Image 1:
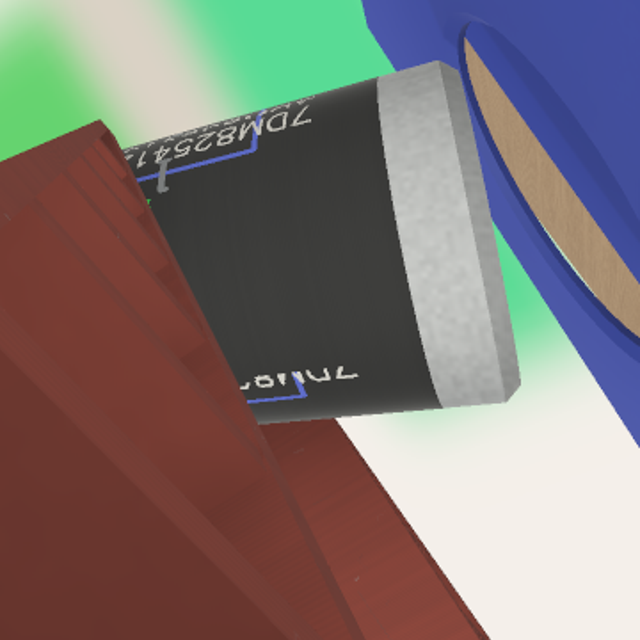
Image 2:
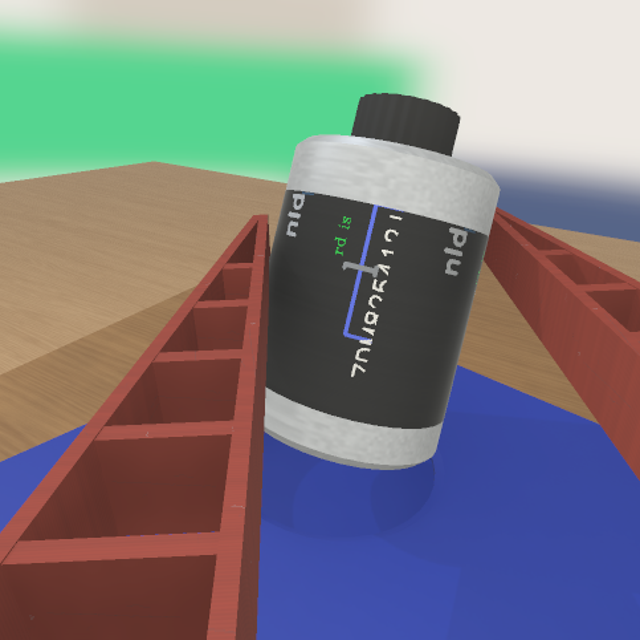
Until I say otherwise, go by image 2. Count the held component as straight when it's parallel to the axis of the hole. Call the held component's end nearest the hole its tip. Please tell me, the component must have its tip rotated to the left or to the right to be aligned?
To the right.
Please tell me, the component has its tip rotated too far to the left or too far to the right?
Too far to the left.
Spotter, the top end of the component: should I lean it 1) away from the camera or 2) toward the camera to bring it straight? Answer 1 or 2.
2
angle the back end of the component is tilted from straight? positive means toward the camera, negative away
-16.5°
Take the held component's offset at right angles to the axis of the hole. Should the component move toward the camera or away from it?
away
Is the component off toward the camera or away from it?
toward
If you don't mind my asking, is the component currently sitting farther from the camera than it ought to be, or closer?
closer
